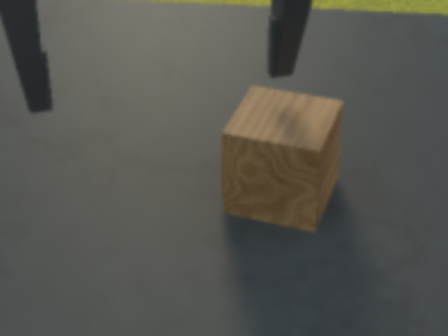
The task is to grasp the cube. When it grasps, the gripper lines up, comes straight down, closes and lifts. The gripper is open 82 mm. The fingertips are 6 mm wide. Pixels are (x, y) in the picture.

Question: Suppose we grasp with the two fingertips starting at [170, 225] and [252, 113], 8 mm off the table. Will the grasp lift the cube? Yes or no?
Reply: No
